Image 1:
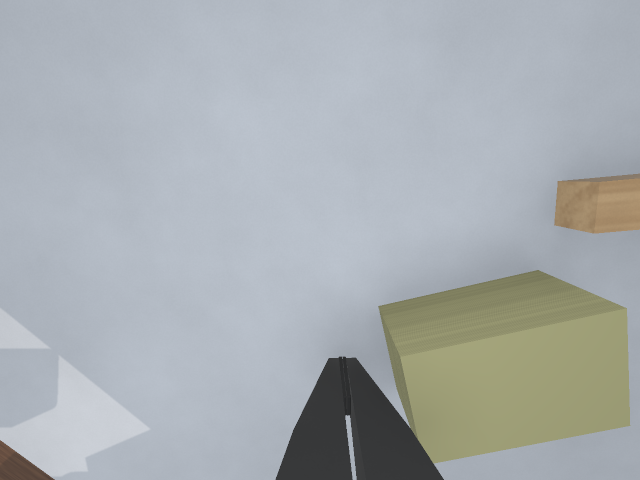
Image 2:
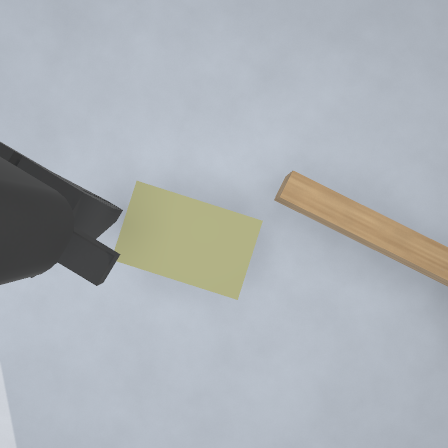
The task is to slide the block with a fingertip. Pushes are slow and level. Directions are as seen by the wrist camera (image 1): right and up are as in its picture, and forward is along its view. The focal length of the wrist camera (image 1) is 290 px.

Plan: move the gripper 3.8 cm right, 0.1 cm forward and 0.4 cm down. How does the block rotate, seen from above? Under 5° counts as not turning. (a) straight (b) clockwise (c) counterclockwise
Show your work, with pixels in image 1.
The push goes from [342, 364] to [411, 371].
In image 1, it goes mostly right.
The center of mass is at [486, 357]. Projected to the push's height, it's at [468, 337].
The push's line passes below the center of mass.
Pushing right, below the center of mass, turns it counterclockwise.
Answer: c

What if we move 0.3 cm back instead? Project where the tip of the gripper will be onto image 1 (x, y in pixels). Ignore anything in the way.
[342, 366]
